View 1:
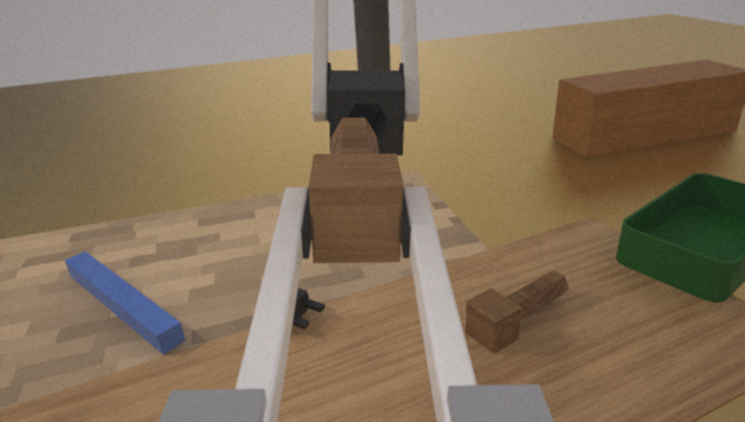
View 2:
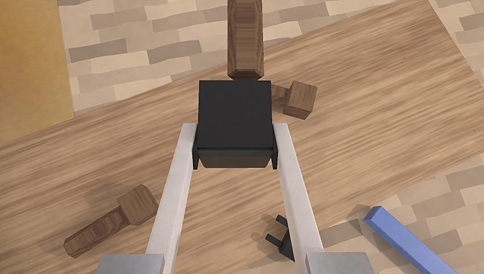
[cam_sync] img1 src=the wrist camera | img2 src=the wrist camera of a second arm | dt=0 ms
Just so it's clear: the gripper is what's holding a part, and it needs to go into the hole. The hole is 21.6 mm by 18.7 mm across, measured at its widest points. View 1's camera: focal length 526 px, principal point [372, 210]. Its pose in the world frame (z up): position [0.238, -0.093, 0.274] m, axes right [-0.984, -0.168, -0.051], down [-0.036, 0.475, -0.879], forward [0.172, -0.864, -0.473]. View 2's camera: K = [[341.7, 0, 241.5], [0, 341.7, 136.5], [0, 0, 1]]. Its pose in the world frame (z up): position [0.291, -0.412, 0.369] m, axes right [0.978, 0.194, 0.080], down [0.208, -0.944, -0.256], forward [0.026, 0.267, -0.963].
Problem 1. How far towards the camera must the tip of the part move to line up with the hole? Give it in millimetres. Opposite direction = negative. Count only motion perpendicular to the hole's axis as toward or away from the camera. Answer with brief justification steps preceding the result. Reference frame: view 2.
View 2: tip at [245, 77], hole at [235, 93]
View 1: tip at [354, 135], hole at [366, 123]
Let g be the gap along the axis, d the offset away from view 2's camera, and s the offset to the right in view 2
s ≈ 6.2 mm
In view 2 it looks 9.1 mm out along the axis: 0.92 g - 0.39 d + 0.01 s = 9.1
In view 1 it looks 5.3 mm out along the axis: 0.33 g + 0.94 d - 0.08 s = 5.3
Solving: g = 10.8 mm, d = 2.4 mm
=> 2.4

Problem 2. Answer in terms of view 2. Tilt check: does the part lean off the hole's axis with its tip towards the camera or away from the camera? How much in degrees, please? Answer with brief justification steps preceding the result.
Tip at [245, 77]
30 mm back along its center line: [245, 30]
If it were straight, that would be at [245, 31]
The difference has a component of 0.8 px towards the camera
At about 0.94 px/mm, that's 0.8 / 0.94 = 0.9 mm
Its tail end leans asin(0.9 / 30) = 2° that way, so its tip points away from the camera
=> Away, 2°

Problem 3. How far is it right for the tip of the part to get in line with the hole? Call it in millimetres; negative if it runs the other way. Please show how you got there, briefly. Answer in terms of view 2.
Tip at [245, 77], hole at [235, 93]
Gap along the axis ≈ 10.8 mm
Pushed straight in, it lands at [246, 94]
Its miss has a component of 11.0 px right
Scale that way ≈ 1.76 px/mm
Offset = 11.0 / 1.76 = 6.2 mm
=> -6.2

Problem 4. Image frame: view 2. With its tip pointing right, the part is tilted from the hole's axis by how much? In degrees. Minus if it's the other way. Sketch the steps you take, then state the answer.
Tip at [245, 77]
30 mm back along its center line: [245, 30]
If it were straight, that would be at [245, 31]
The difference has a component of 0.3 px left
At about 1.66 px/mm, that's 0.3 / 1.66 = 0.2 mm
Its tail end leans asin(0.2 / 30) = 0° that way
=> 0

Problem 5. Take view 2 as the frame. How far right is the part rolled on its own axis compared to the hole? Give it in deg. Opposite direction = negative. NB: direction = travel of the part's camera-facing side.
0

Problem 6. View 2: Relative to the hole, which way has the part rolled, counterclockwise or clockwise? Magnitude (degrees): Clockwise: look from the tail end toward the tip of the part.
0°

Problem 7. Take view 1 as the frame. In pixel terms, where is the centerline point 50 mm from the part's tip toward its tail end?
[355, 177]

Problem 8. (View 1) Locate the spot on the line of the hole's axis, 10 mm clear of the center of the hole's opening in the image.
[367, 130]

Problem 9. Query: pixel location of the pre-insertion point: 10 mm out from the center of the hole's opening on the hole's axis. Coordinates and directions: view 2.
[235, 76]

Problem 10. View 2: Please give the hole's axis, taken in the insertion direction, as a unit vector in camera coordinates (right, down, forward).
[0.01, 0.96, -0.26]

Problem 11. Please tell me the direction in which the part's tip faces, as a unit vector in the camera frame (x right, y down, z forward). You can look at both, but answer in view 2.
[0.01, 0.97, -0.24]

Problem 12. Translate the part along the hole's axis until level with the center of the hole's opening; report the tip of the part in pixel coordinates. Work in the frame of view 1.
[354, 128]

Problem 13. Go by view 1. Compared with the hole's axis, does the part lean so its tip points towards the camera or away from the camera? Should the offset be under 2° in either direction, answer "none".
none

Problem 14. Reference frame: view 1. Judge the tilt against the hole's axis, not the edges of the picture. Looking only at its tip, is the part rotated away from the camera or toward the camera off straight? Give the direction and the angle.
Away from the camera, 2°
